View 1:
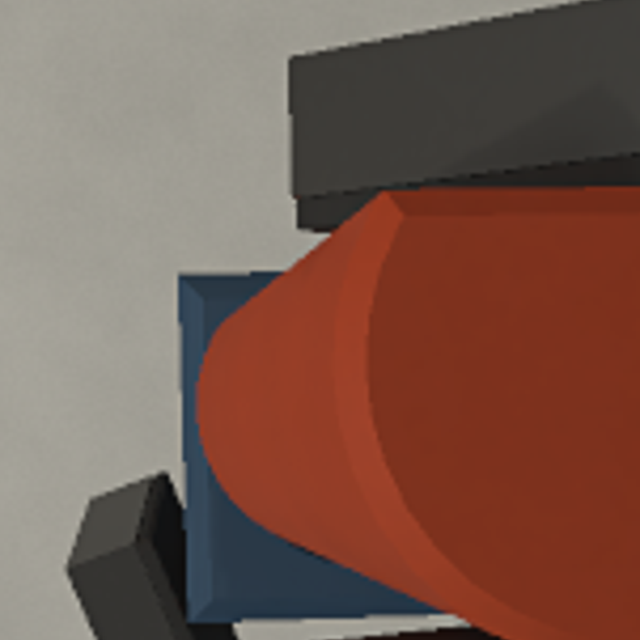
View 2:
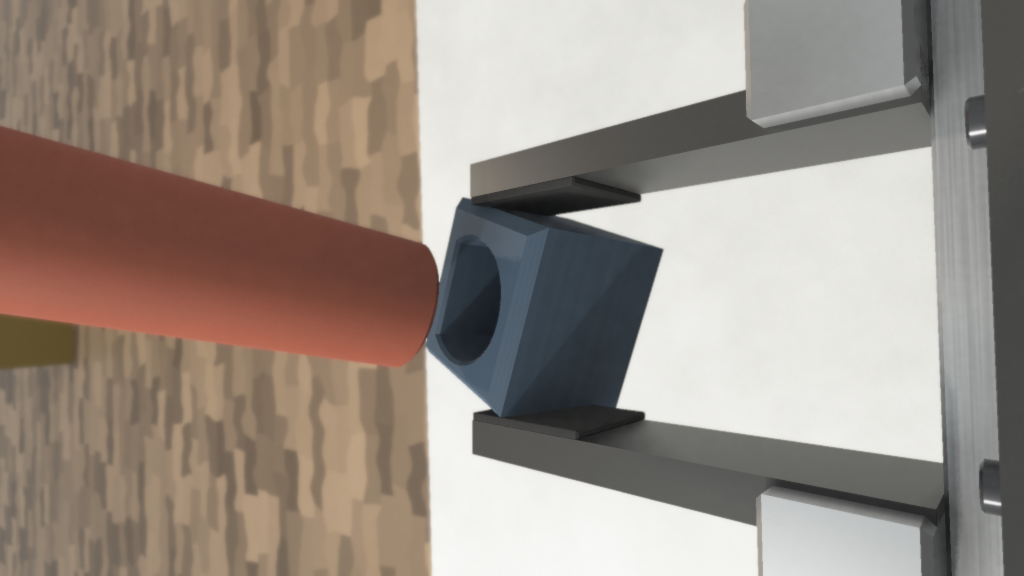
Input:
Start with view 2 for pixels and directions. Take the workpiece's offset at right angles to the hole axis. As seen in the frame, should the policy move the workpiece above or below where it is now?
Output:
Above

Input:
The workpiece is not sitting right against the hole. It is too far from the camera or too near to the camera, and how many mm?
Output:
Too far from the camera, by 2.7 mm.

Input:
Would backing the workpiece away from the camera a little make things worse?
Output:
Yes

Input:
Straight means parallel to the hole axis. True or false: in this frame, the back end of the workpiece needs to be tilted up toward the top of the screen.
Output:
False

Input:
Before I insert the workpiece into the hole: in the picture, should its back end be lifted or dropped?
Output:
Dropped

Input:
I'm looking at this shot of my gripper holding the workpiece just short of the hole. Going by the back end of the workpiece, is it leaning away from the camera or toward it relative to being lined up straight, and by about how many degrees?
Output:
Away from the camera, 1.7°
